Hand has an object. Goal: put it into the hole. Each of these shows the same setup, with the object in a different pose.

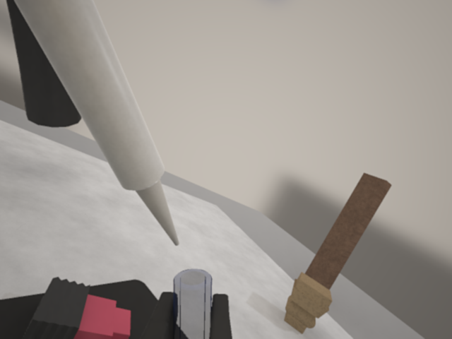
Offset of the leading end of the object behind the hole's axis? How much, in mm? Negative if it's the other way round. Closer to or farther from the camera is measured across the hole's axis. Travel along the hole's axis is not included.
+3.9

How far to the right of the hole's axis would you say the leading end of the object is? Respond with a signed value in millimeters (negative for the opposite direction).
-5.2
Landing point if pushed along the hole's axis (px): (177, 272)

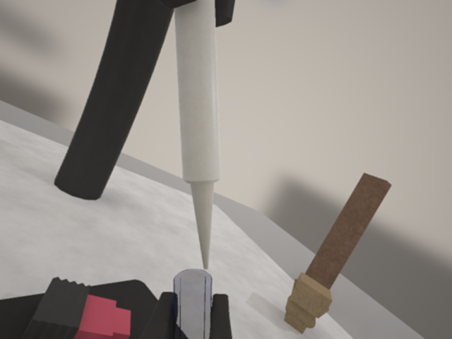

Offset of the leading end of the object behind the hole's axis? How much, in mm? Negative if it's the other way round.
-0.7

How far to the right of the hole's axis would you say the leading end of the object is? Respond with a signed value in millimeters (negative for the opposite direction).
+4.1
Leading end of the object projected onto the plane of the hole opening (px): (205, 278)

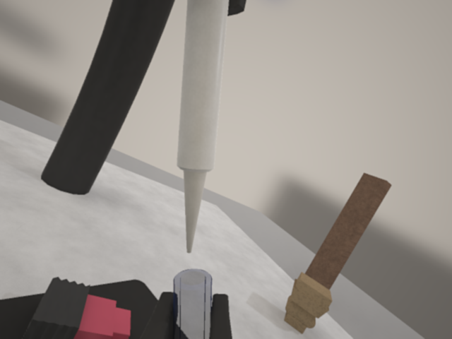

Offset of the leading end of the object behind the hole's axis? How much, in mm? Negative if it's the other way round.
+4.0

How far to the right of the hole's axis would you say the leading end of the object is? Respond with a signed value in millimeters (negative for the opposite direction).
-1.4
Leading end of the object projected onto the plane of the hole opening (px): (188, 271)
